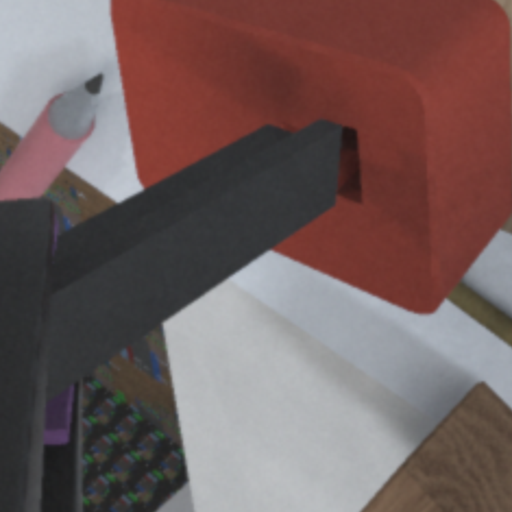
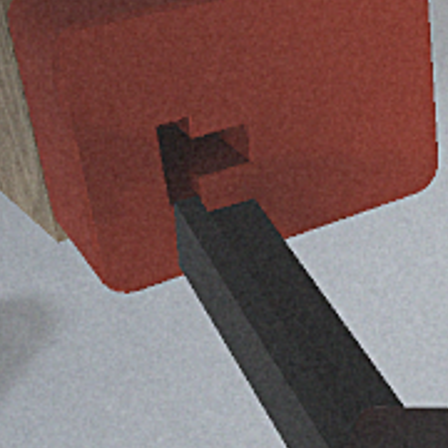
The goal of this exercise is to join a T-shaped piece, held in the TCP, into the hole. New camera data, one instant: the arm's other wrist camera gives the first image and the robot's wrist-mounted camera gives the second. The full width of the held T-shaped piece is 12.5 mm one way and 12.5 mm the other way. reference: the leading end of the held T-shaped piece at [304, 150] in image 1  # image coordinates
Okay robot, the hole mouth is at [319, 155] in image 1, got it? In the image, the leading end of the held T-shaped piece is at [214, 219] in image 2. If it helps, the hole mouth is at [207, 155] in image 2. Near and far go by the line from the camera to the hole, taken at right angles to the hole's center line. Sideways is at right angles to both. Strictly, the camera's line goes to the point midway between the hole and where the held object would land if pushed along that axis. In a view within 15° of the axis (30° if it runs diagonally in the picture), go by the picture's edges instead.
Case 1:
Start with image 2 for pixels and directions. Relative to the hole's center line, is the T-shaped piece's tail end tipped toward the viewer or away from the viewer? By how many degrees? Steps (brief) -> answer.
Tip at [214, 219]
30 mm back along its center line: [299, 347]
If it were straight, that would be at [301, 303]
The difference has a component of 31.5 px away from the viewer
At about 5.76 px/mm, that's 31.5 / 5.76 = 5.5 mm
Its tail end leans asin(5.5 / 30) = 11° that way, so its tip points toward the viewer
Answer: 11 degrees away
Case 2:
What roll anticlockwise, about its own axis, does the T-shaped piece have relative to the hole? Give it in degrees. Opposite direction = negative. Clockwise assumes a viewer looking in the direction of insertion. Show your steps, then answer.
Across its tip, its midline runs from [179, 229] to [247, 209]
Matched to the hole, that would run from [179, 230] to [247, 209]
So it's rolled about 1° clockwise
Answer: -1
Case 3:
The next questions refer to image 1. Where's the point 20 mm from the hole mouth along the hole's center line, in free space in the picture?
[245, 226]
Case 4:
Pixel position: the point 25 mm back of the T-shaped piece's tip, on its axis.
[204, 210]
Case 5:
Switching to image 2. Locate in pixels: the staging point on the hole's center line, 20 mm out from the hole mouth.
[260, 200]
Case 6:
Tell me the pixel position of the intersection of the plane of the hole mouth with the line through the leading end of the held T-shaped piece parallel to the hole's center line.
[194, 200]
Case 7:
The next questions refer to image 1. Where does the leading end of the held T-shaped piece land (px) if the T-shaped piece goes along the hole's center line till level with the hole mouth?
[334, 123]
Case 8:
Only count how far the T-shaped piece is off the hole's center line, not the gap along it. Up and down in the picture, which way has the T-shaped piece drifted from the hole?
Up
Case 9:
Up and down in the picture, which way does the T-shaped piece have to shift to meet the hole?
Down
